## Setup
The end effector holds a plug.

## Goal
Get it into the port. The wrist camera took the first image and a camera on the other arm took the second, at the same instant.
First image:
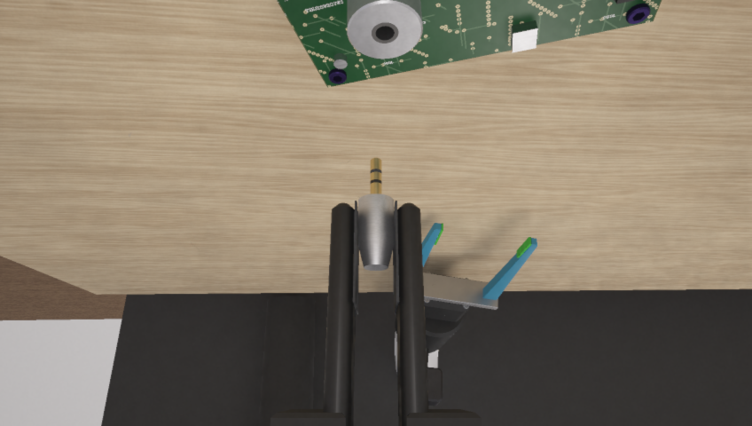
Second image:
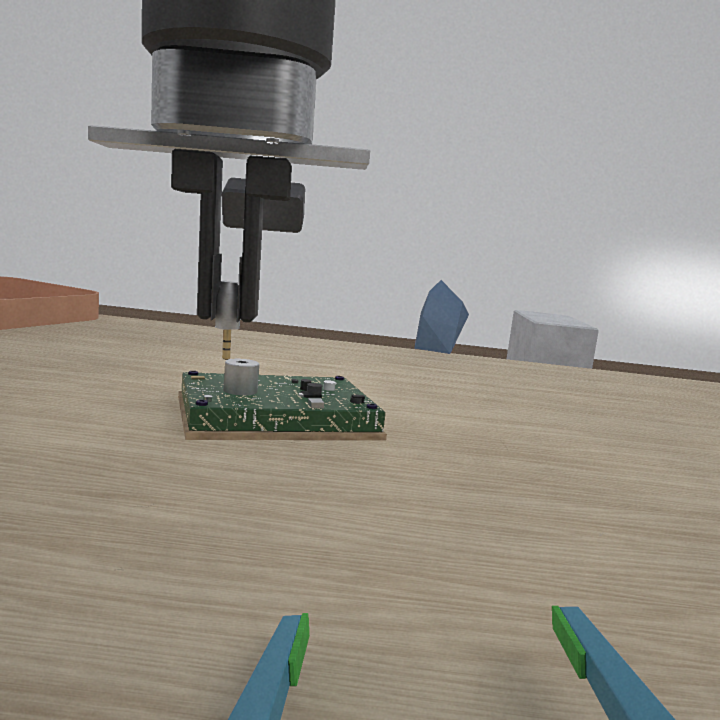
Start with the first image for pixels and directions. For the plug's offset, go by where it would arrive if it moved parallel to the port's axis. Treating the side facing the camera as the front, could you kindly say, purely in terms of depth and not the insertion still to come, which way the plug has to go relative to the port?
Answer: Toward the front
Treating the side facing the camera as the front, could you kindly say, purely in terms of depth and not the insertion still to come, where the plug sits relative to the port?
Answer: Behind it
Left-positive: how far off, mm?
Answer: 3.5 mm
